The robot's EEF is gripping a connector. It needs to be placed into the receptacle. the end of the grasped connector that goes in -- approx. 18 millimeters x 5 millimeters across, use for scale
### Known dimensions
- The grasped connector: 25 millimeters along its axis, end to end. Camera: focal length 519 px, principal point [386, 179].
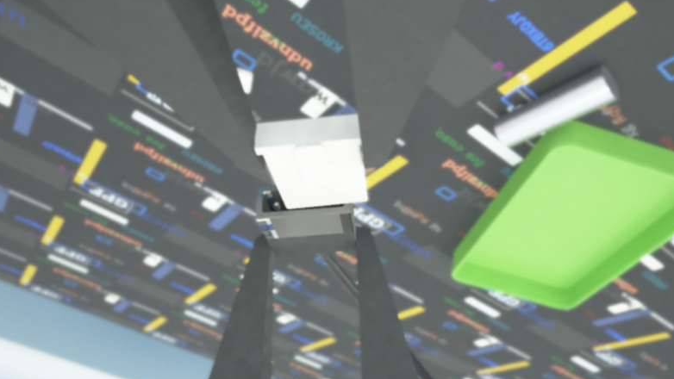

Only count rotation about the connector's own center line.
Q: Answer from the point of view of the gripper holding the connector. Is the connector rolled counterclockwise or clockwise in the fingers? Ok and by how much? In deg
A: 5.0° counterclockwise
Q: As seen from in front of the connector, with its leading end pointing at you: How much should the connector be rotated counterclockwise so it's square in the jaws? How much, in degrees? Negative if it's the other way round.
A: +5.0
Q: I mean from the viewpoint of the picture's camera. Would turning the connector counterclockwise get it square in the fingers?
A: No
